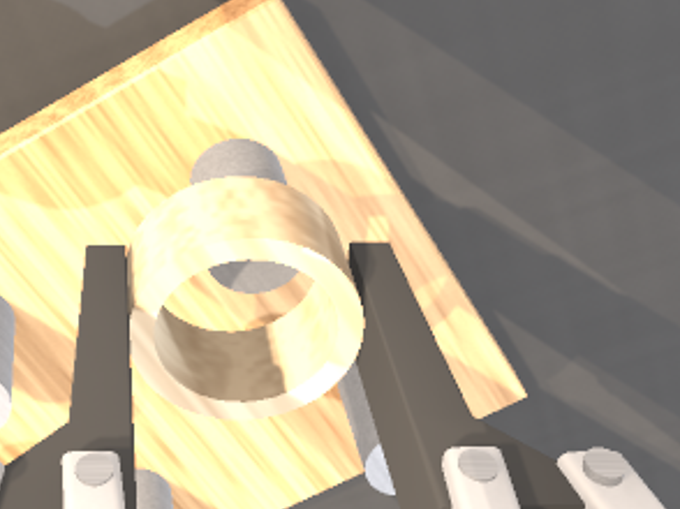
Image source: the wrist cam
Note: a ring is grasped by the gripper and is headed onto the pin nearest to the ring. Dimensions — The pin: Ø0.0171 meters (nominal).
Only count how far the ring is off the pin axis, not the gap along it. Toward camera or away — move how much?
1.1 mm away from the camera.
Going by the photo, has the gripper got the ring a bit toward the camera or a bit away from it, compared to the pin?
A bit toward the camera, 1.1 mm.
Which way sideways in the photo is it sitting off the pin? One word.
left
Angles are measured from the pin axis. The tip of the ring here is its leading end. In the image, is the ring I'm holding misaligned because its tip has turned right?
Yes
